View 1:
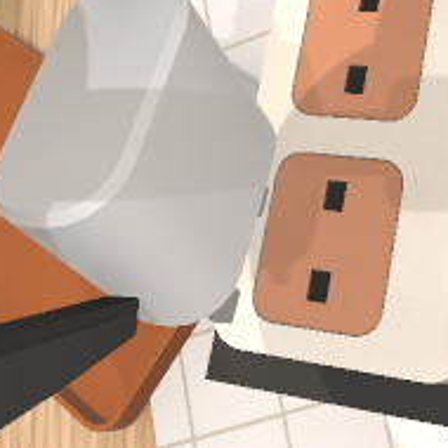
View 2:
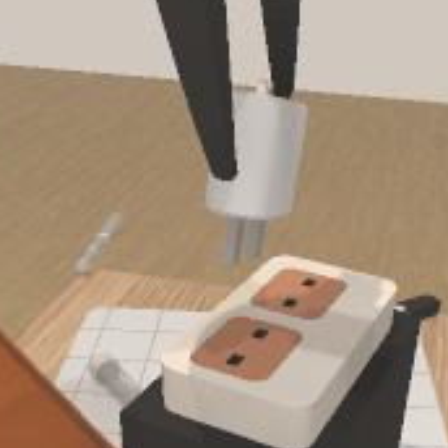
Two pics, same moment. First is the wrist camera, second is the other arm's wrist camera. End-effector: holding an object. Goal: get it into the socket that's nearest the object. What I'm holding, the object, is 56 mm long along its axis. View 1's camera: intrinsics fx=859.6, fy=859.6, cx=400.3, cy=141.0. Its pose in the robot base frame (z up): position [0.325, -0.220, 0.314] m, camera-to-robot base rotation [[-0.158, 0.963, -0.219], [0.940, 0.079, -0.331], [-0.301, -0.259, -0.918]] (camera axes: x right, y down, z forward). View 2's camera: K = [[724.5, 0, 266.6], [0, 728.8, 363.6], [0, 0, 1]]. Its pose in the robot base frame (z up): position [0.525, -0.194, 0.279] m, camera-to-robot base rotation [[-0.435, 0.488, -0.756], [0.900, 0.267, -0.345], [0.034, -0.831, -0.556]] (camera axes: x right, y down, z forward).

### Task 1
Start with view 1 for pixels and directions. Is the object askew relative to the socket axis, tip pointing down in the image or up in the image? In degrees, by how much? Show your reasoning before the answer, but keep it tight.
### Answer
Tip at (243, 254)
50 mm back along its center line: (109, 109)
If it were straight, that would be at (75, 204)
The difference has a component of 102.2 px up in the image
At about 7.06 px/mm, that's 102.2 / 7.06 = 14.5 mm
Its back end leans asin(14.5 / 50) = 17° that way, so its tip points down in the image
Answer: 17° down
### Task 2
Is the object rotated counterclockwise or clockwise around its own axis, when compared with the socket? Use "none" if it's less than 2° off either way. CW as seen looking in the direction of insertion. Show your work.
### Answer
Across its tip, its midline runs from (223, 324) to (261, 190)
Matched to the socket, that would run from (218, 323) to (266, 190)
So it's rolled about 5° counterclockwise
Answer: Counterclockwise
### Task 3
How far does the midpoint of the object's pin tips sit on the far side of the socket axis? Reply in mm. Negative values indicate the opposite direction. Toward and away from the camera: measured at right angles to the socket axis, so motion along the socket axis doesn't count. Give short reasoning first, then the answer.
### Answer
View 1: tip at (243, 254), socket at (326, 240)
View 2: tip at (241, 261), socket at (247, 346)
Let g be the gap along the axis, d the offset away from view 1's camera, and s the offset downward in view 1
s ≈ 8.6 mm
In view 1 it looks 14.0 mm out along the axis: 0.41 g + 0.91 d - 0.05 s = 14.0
In view 2 it looks 30.3 mm out along the axis: 0.84 g + 0.32 d - 0.43 s = 30.3
Solving: g = 41.6 mm, d = -2.9 mm
Answer: -2.9
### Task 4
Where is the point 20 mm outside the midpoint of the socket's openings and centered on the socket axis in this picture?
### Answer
(292, 226)
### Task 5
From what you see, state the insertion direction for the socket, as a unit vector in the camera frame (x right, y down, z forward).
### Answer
[0.30, 0.26, 0.92]
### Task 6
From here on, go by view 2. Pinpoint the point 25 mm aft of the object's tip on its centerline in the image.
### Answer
(252, 190)
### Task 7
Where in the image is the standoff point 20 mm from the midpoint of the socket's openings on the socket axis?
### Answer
(248, 302)
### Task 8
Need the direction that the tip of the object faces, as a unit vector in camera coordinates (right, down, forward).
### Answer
[-0.16, 0.94, 0.31]
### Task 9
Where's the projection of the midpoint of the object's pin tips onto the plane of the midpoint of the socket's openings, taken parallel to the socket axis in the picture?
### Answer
(240, 357)
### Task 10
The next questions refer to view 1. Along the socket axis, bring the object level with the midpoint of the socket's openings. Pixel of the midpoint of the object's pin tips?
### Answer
(324, 278)
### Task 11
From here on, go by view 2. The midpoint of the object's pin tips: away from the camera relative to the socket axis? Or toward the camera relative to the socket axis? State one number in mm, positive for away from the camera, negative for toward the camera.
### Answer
-8.5
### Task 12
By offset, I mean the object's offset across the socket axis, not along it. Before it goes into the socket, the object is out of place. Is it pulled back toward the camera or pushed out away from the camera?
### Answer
Pulled back
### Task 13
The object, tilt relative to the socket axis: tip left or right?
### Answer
Left
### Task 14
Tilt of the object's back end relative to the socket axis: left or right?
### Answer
Right
